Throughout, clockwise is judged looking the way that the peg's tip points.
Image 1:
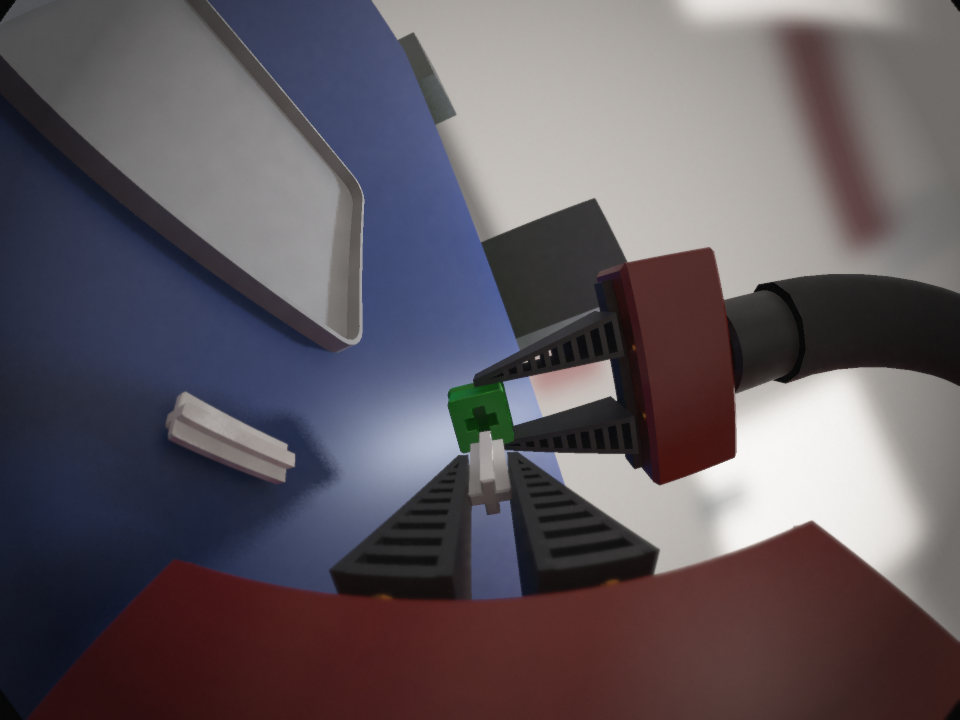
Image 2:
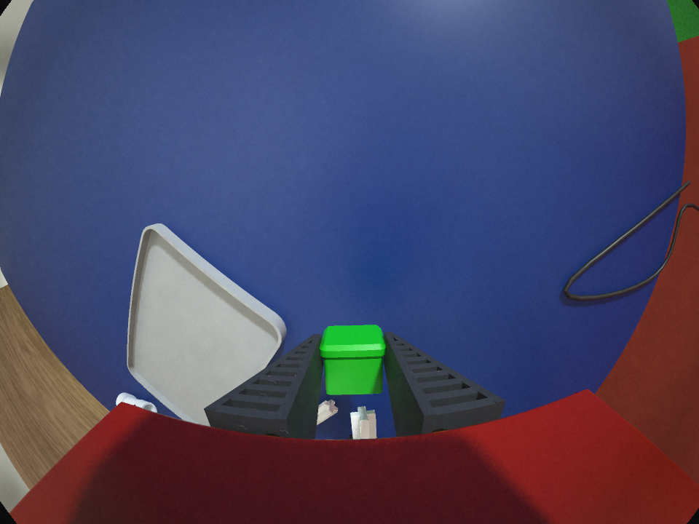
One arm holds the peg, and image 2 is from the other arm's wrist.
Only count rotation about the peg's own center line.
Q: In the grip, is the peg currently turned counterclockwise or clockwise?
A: counterclockwise
